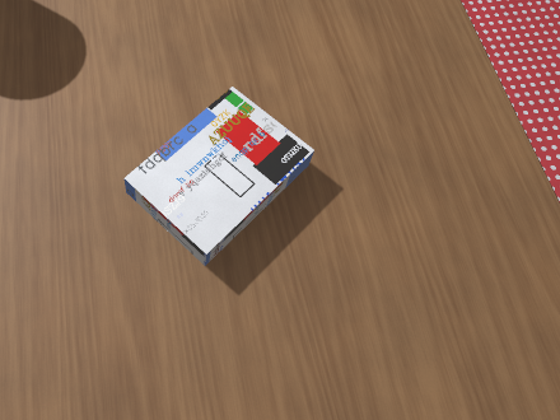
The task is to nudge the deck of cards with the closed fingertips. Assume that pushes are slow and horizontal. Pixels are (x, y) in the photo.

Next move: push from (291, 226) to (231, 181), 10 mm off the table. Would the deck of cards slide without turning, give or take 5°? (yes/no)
yes
